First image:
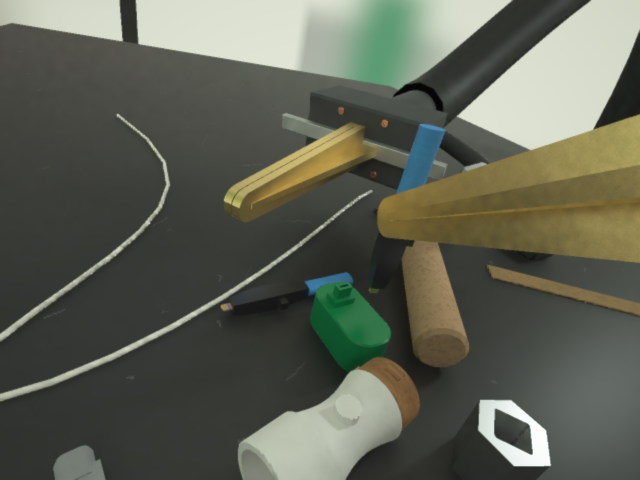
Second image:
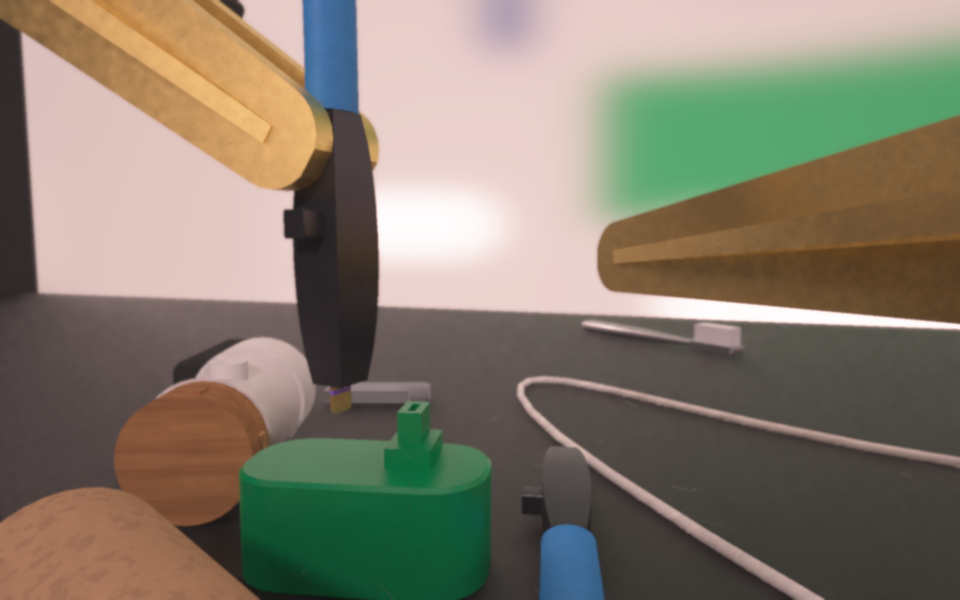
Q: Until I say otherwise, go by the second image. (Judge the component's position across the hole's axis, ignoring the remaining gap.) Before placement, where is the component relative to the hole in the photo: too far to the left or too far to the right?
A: It's too far to the left.
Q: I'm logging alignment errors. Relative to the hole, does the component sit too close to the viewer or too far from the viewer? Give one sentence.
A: It sits too close to the viewer.
